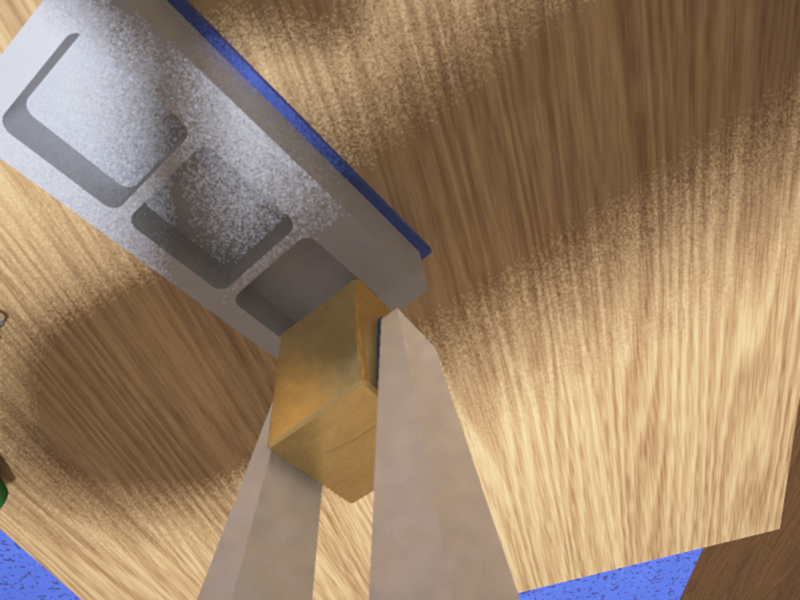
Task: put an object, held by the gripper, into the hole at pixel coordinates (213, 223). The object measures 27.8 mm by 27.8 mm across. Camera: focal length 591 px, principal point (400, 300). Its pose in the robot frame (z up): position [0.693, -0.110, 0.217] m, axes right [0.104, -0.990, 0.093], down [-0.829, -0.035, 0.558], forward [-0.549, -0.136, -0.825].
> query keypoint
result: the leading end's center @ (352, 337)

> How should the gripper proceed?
Roll the object 2° counterclockwise, as seen from its tail end. Shift the object 40.3 mm left and 18.2 mm closer to the camera. Then slide it straight in.

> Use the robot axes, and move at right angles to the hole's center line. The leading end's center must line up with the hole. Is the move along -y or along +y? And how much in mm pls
+y, 38.0 mm

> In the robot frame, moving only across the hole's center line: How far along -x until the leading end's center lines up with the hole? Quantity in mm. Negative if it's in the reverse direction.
-22.6

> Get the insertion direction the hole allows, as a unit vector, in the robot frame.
[0.00, 0.00, -1.00]

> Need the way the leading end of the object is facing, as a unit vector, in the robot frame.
[0.00, 0.00, -1.00]

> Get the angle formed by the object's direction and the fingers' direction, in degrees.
6°

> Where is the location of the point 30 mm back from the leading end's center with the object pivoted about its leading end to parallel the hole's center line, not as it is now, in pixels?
(355, 417)

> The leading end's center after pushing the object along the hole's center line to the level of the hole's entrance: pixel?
(350, 298)
